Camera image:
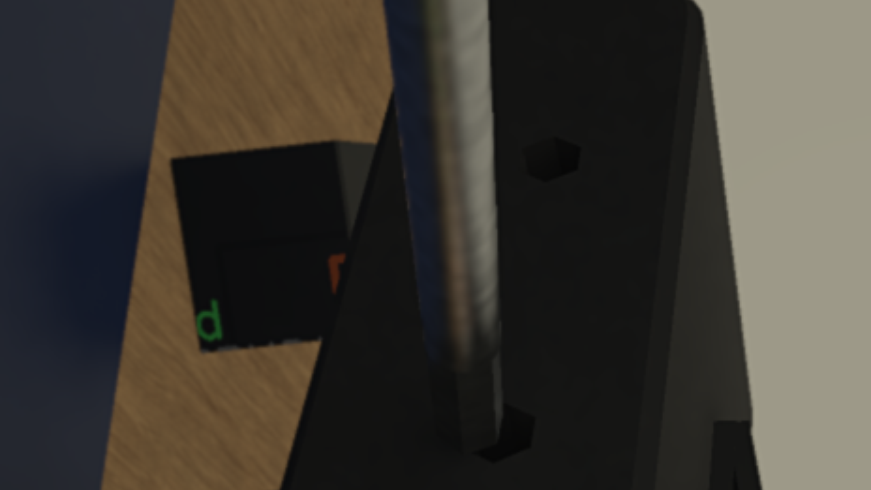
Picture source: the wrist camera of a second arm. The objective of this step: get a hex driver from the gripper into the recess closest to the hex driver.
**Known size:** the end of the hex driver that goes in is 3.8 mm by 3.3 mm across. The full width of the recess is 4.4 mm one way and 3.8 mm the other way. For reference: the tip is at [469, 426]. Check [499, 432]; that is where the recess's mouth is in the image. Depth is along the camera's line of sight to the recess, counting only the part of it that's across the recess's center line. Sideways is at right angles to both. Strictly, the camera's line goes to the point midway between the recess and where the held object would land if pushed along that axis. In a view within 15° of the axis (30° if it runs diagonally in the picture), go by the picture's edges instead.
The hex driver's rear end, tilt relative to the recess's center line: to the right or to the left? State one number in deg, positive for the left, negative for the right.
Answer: -6
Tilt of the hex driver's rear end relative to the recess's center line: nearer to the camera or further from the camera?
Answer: Nearer
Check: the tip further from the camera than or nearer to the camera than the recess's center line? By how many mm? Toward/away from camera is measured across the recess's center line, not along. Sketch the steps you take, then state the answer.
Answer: Tip at [469, 426], recess at [499, 432]
Gap along the axis ≈ 0.6 mm
Pushed straight in, it lands at [471, 432]
Its miss has a component of 7.6 px further from the camera
Scale that way ≈ 13.34 px/mm
Offset = 7.6 / 13.34 = 0.6 mm
=> 0.6 mm further
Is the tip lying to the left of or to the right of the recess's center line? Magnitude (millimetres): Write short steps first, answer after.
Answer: Tip at [469, 426], recess at [499, 432]
Gap along the axis ≈ 0.6 mm
Pushed straight in, it lands at [471, 432]
Its miss has a component of 26.2 px to the left
Scale that way ≈ 18.3 px/mm
Offset = 26.2 / 18.3 = 1.4 mm
=> 1.4 mm left
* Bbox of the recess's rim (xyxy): [462, 404, 535, 461]
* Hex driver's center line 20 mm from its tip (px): [454, 234]
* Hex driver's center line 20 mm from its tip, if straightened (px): [383, 155]
